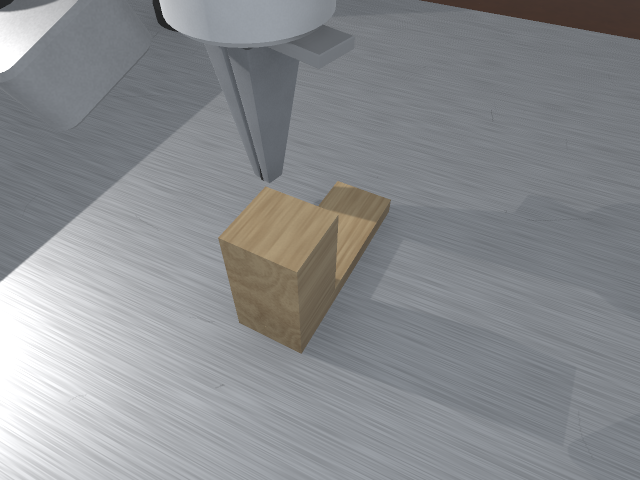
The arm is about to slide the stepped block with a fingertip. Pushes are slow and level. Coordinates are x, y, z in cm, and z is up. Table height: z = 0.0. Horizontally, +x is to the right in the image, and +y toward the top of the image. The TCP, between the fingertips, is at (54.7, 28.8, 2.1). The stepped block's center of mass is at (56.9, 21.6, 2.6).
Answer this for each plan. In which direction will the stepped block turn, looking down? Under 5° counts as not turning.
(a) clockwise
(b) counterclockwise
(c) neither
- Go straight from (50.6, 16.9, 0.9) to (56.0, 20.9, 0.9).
c
